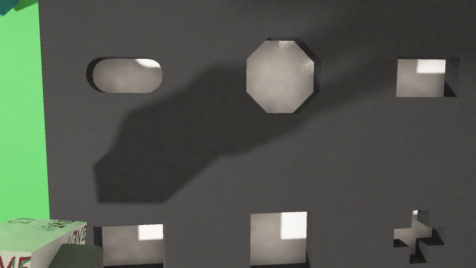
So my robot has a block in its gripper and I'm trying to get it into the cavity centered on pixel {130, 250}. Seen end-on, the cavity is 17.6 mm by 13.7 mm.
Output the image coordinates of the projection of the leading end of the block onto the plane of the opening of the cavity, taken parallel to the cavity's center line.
(69, 226)
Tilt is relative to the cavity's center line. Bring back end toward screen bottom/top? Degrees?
Toward screen bottom, 9°
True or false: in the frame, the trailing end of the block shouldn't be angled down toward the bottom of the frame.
False
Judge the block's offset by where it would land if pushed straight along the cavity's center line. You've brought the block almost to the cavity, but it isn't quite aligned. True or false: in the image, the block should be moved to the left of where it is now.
False
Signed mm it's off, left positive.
16 mm
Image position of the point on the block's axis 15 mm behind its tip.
(15, 264)
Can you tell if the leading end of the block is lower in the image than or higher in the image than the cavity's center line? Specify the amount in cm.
higher, 0.8 cm
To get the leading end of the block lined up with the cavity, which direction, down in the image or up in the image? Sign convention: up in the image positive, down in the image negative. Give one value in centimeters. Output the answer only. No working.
-0.8
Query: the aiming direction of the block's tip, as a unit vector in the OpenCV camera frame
[-0.07, 0.05, 1.00]
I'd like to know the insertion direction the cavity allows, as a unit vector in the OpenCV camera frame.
[-0.12, -0.10, 0.99]
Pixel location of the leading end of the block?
(50, 244)
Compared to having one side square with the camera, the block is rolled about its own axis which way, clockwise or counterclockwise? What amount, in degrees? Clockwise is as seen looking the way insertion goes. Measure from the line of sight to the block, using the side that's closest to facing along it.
clockwise, 34°
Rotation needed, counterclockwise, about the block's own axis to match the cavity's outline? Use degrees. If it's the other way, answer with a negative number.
6
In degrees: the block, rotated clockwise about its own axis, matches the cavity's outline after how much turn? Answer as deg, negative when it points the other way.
-6
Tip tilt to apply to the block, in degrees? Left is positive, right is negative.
+2°
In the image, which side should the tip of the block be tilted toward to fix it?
Left
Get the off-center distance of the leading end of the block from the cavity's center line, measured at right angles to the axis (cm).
1.7 cm
